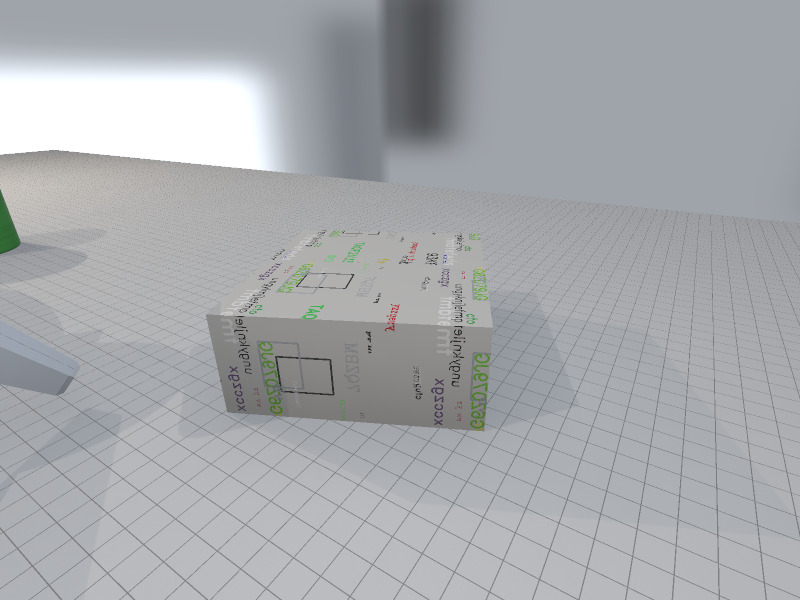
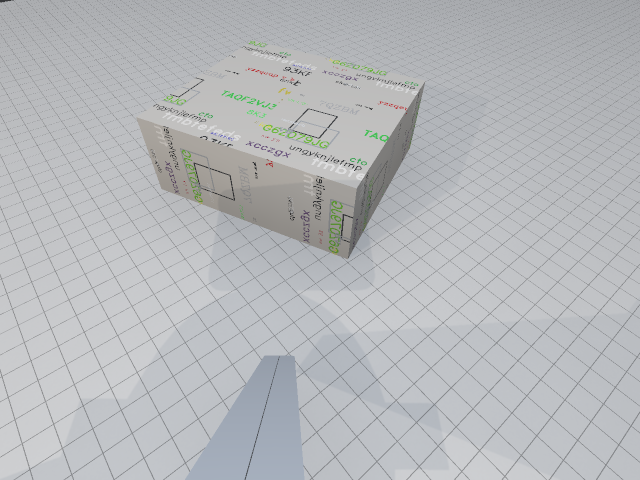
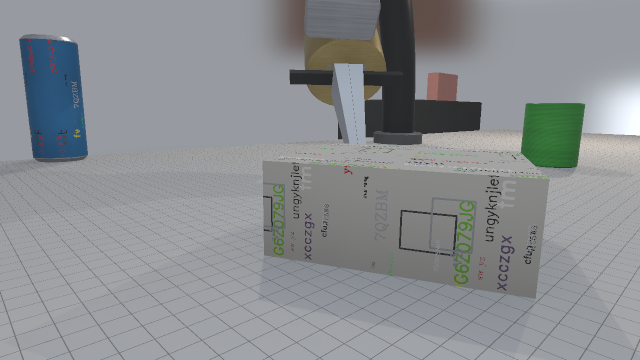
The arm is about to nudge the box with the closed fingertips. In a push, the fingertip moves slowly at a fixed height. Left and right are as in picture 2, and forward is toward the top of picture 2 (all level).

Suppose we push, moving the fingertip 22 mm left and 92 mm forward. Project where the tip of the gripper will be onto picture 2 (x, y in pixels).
[247, 182]

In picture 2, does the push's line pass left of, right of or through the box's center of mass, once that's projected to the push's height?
Left of it

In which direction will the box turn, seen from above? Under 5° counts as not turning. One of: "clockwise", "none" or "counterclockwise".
clockwise
